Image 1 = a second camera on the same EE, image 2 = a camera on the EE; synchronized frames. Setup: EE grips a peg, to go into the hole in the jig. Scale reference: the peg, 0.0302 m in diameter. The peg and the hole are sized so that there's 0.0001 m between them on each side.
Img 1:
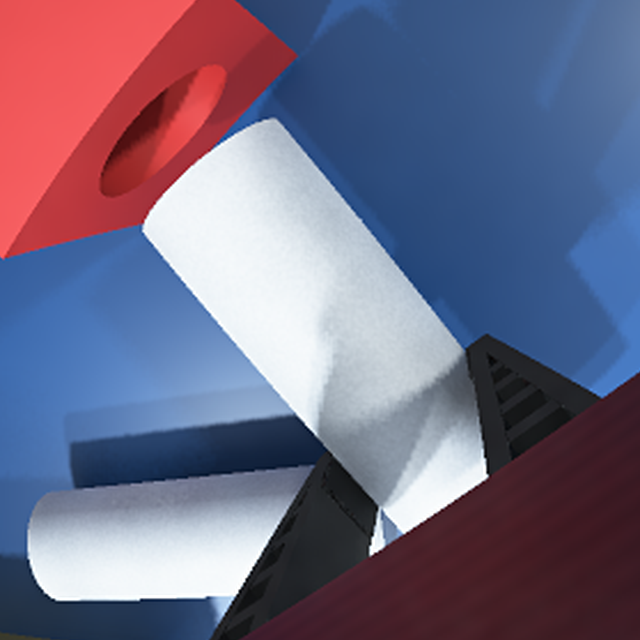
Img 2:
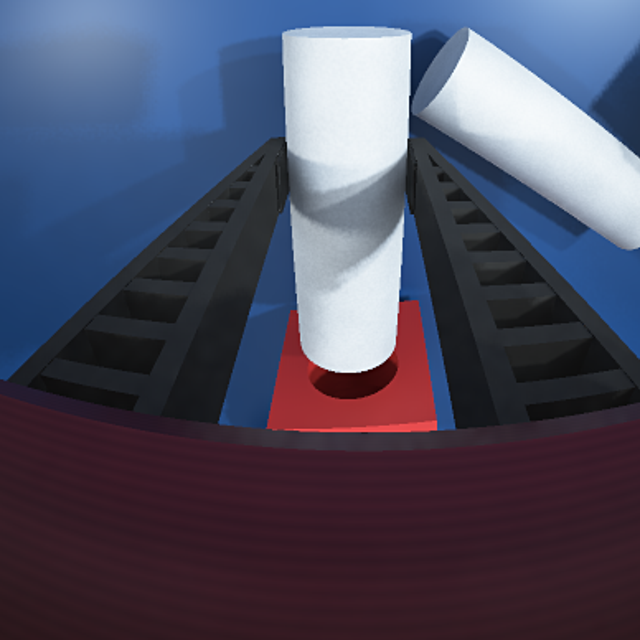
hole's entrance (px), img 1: [163, 132]
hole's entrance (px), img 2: [352, 365]
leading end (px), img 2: [348, 338]
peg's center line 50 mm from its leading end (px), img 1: [390, 393]
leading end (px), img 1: [211, 177]
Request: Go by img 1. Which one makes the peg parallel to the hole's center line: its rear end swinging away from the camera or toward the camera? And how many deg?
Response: toward, 1 deg
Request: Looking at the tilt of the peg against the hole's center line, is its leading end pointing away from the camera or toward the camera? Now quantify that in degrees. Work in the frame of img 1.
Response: toward, 1 deg
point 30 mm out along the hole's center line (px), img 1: [282, 244]
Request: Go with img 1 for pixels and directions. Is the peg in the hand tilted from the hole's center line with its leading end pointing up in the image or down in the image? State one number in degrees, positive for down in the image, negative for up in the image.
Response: -7
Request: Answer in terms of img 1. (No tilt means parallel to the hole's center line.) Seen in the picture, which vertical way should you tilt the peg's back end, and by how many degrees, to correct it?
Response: Up, 7°
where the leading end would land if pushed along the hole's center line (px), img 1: [163, 132]
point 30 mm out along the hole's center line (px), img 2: [340, 295]
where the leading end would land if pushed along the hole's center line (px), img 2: [352, 365]
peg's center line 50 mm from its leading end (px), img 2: [347, 197]
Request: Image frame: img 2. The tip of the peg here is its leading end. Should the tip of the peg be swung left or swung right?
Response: It should be swung right.
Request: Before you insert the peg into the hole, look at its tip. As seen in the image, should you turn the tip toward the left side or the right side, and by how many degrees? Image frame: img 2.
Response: The right side, 7 degrees
